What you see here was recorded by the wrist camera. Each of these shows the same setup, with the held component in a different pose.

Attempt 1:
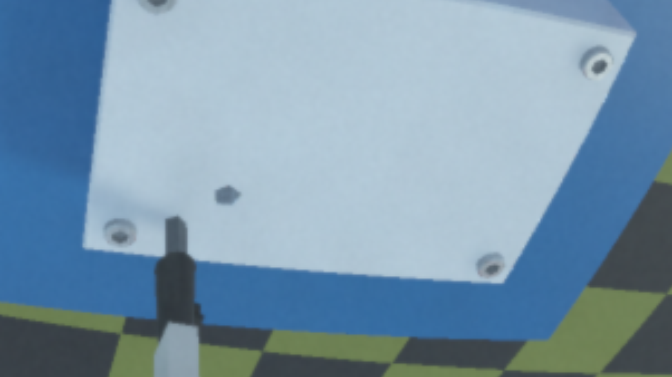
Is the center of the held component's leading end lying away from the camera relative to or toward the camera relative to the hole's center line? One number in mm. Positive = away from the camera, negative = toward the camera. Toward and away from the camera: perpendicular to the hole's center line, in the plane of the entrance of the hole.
5.0

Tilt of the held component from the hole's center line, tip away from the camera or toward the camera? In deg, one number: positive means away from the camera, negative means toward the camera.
0.0
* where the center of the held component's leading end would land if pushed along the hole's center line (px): [175, 222]

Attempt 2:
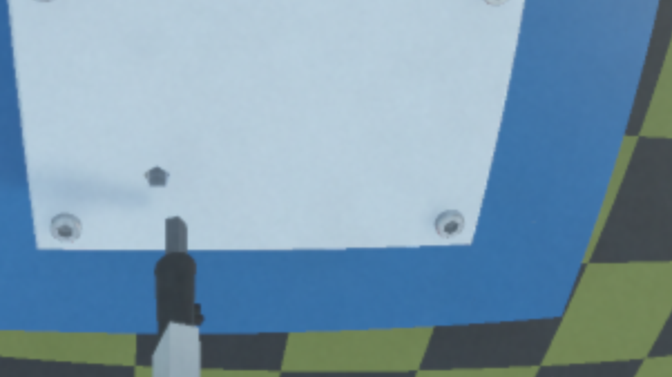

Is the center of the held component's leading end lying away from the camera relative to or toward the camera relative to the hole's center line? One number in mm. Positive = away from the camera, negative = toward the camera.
5.1

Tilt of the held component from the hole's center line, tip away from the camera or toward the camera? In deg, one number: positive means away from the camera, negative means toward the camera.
-6.7
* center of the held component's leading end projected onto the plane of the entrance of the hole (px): [175, 204]

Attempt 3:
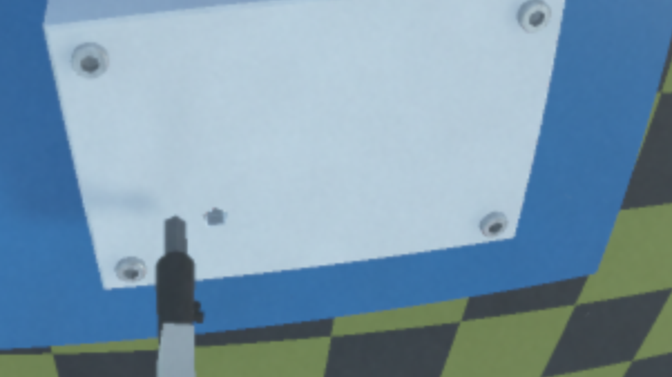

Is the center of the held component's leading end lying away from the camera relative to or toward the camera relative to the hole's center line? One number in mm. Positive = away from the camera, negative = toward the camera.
-3.5
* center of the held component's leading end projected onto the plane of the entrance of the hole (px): [173, 206]

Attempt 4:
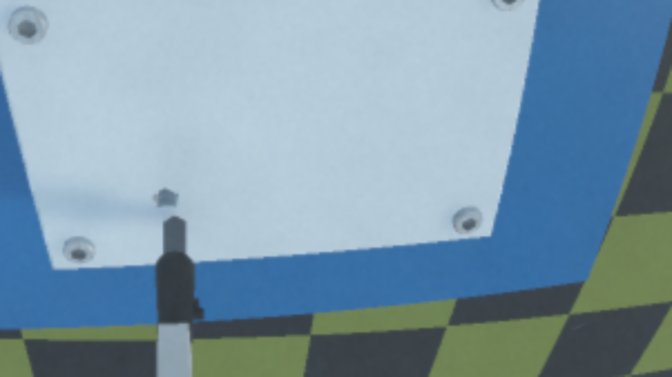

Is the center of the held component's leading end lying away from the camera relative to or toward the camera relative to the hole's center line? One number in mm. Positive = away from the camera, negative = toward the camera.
3.5

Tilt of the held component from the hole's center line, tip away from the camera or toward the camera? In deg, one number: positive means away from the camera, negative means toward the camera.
0.0
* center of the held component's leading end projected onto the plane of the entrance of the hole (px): [174, 215]

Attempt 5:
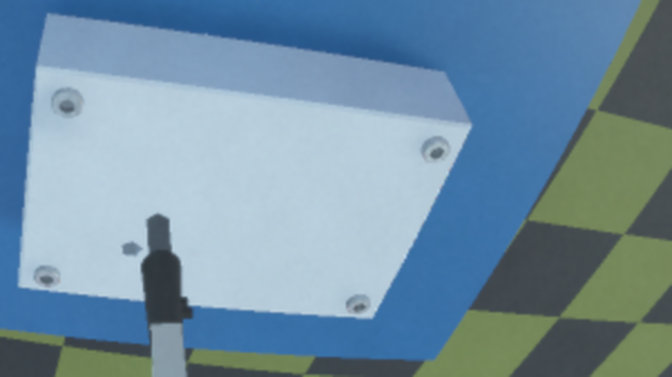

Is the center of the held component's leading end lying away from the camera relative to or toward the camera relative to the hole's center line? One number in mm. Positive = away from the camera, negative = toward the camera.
-22.5

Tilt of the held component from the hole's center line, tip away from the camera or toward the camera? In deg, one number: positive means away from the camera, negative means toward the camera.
-0.5
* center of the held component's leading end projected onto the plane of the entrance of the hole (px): [156, 156]

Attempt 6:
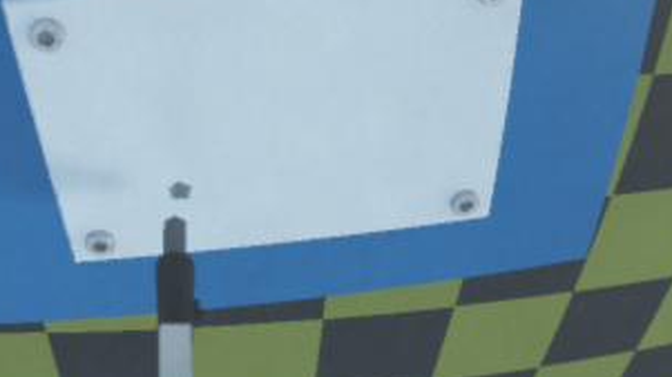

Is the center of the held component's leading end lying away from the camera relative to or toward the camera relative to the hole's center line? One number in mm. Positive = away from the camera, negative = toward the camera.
-1.2

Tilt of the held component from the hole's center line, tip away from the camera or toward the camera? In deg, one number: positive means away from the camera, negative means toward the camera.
0.4
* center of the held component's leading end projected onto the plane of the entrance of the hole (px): [174, 186]
